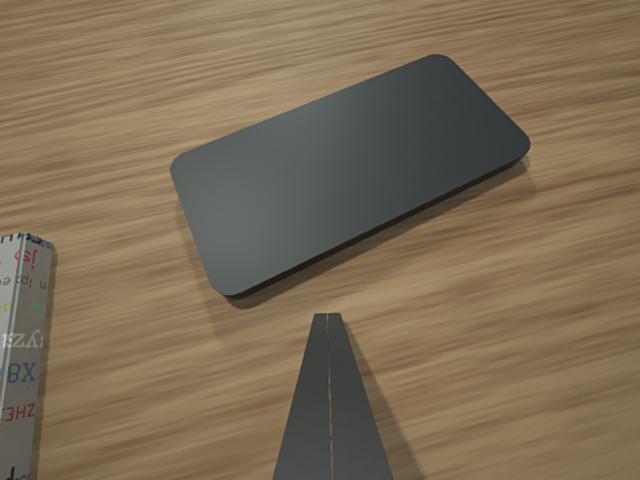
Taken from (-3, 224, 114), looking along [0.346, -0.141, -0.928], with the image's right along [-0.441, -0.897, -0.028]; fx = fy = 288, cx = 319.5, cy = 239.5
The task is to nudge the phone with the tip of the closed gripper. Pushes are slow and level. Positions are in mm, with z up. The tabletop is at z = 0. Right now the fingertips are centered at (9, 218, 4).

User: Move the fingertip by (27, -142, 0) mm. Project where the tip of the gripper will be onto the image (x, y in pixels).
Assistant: (569, 128)

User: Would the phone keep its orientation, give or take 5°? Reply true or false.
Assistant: true
